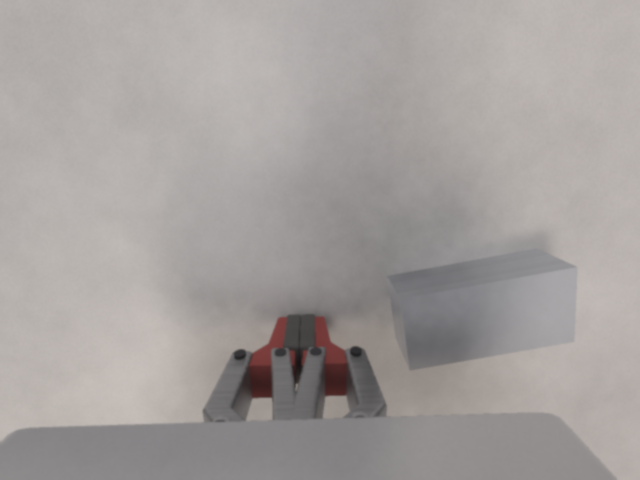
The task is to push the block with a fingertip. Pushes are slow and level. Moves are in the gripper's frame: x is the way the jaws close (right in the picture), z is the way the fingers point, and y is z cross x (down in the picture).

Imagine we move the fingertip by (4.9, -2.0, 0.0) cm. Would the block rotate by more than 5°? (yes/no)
yes
